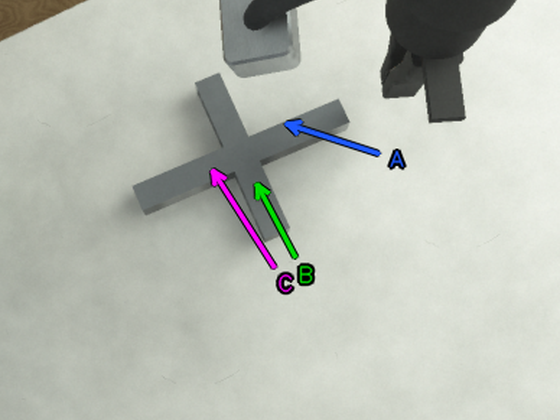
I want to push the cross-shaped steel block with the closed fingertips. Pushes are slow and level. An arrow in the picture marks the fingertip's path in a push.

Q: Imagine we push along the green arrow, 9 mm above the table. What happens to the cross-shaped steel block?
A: It slides along with almost no turn.
